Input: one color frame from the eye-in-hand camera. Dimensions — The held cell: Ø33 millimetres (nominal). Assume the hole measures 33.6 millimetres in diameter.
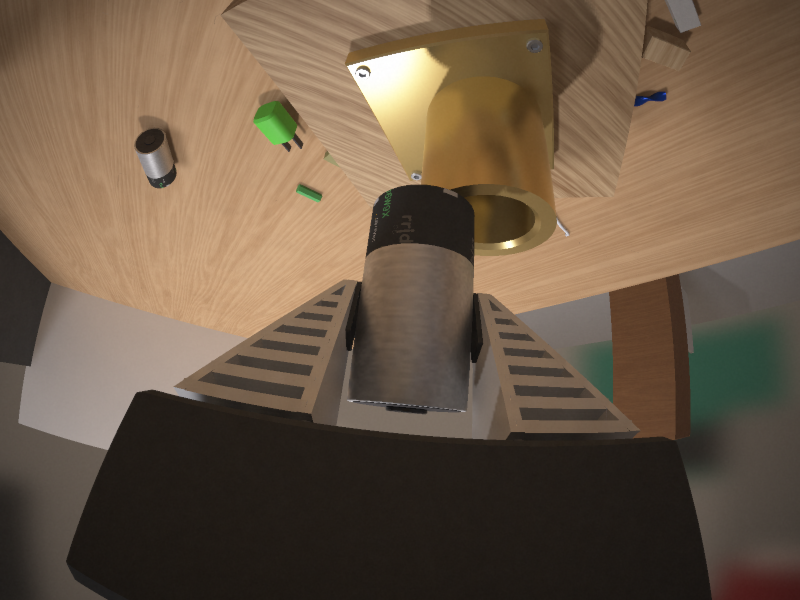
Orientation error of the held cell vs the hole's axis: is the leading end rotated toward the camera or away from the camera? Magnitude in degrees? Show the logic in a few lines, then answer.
Leading end at (423, 213)
50 mm back along its center line: (410, 368)
If it were straight, that would be at (409, 368)
The difference has a component of 0.1 px toward the camera
At about 0.6 px/mm, that's 0.1 / 0.6 = 0.2 mm
Its tail end leans asin(0.2 / 50) = 0° that way
Answer: 0°
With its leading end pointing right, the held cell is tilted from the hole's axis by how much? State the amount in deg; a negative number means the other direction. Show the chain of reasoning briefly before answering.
Leading end at (423, 213)
50 mm back along its center line: (410, 368)
If it were straight, that would be at (409, 368)
The difference has a component of 0.5 px right
At about 3.56 px/mm, that's 0.5 / 3.56 = 0.1 mm
Its tail end leans asin(0.1 / 50) = 0° that way
Answer: 0
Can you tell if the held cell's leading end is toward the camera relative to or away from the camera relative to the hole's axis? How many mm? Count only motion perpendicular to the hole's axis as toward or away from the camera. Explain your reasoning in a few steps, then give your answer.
Leading end at (423, 213), hole at (487, 225)
Gap along the axis ≈ 1.7 mm
Pushed straight in, it lands at (424, 209)
Its miss has a component of 13.5 px toward the camera
Scale that way ≈ 1.55 px/mm
Offset = 13.5 / 1.55 = 8.7 mm
Answer: Toward, 8.7 mm
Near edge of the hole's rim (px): (492, 198)
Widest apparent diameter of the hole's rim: 96 px
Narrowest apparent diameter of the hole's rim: 49 px
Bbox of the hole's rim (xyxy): [439, 198, 535, 247]
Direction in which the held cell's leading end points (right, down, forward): [0.10, -0.94, 0.31]
